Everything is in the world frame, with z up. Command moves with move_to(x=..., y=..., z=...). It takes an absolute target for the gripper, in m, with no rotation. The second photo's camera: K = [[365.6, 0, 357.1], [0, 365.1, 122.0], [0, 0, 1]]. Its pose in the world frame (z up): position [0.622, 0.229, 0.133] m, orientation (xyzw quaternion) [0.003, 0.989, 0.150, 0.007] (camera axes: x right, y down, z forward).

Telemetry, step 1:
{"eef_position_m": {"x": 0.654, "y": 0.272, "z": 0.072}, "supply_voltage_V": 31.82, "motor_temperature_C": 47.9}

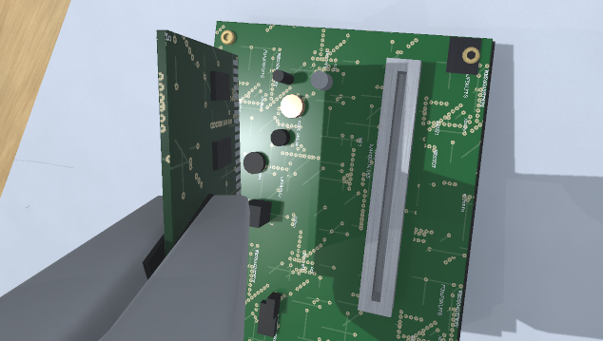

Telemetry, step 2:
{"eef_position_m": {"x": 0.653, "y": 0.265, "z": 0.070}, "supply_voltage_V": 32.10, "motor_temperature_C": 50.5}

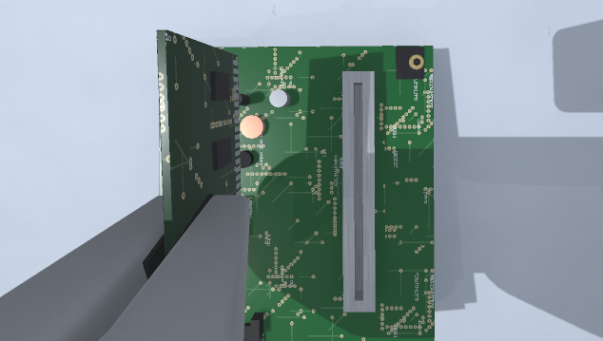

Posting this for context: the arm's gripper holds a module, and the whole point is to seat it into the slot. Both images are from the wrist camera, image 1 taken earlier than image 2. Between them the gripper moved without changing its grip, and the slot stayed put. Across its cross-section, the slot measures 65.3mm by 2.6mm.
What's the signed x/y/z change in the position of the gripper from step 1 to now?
{"x": -0.001, "y": -0.007, "z": -0.002}

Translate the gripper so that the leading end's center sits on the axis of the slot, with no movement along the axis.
move_to(x=0.623, y=0.270, z=0.072)

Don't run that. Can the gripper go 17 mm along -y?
move_to(x=0.653, y=0.248, z=0.070)
